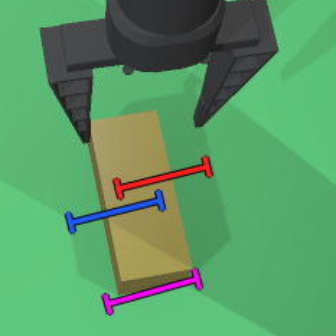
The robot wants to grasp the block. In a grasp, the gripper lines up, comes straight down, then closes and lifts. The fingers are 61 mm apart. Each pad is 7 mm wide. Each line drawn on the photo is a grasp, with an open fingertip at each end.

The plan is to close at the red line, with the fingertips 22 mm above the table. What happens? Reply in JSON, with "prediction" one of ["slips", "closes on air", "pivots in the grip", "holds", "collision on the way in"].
{"prediction": "collision on the way in"}
